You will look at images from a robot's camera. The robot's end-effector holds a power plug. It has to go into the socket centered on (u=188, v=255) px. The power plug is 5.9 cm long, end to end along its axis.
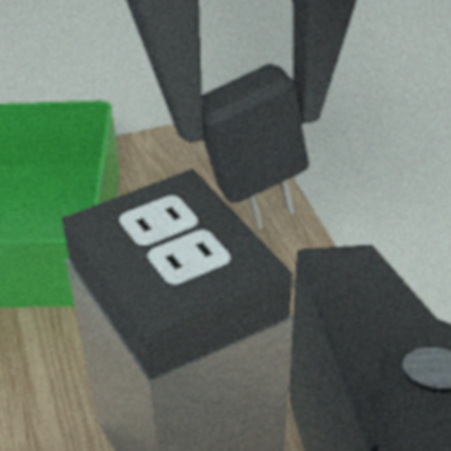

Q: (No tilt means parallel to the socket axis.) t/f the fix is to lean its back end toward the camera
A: false

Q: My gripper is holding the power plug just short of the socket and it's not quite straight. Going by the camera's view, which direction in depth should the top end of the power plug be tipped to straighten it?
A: Away from the camera

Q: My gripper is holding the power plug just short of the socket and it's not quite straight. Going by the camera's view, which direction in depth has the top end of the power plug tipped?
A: Toward the camera

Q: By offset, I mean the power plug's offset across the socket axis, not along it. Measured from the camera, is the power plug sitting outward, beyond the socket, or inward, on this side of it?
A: Outward

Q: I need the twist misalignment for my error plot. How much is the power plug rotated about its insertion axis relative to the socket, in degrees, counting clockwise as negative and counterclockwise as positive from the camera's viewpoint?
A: -8°

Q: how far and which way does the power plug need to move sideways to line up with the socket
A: 31.2 mm left

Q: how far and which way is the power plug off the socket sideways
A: 31.2 mm right

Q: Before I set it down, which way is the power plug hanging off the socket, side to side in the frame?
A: Right

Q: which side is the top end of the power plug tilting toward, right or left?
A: left

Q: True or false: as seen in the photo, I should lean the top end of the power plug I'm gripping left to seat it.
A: False

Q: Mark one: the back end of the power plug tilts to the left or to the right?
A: left
